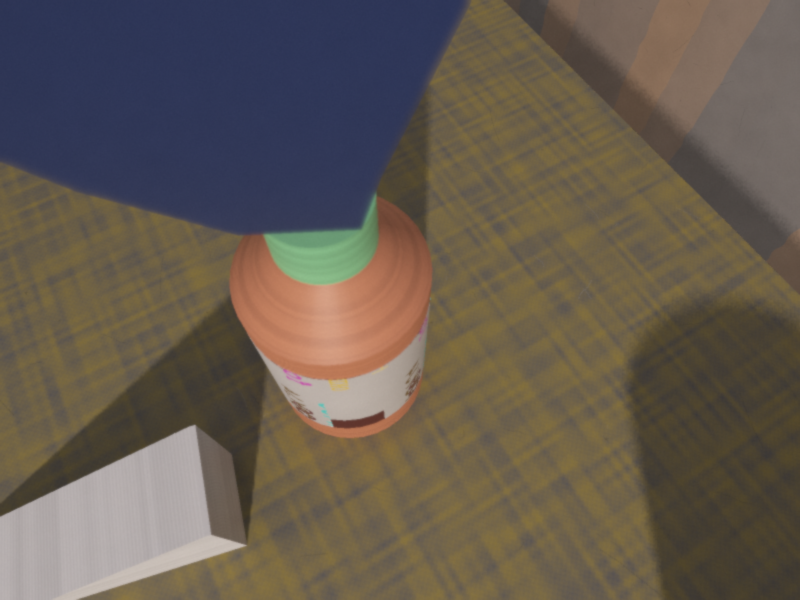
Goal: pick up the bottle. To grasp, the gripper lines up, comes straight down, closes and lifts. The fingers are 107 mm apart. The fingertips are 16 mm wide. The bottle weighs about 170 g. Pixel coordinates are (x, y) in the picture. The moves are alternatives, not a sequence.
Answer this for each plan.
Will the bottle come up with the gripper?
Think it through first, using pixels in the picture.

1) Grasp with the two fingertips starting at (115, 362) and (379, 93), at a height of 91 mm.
Way in: clear.
The fingers overlap it by 23 mm from their tips.
They meet a corner or a slope.
That's too steep for friction to hold.
Answer: No

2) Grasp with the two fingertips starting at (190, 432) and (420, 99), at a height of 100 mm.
Way in: clear.
The fingers overlap it by 14 mm from their tips.
Width at the pads: 27 mm
Once gripped, the pads press on it head-on.
Weight: about 170 g
Center of mass: (341, 318), 2 mm horizontally from the middle of where it's gripped
The pads can hold that.
Answer: Yes
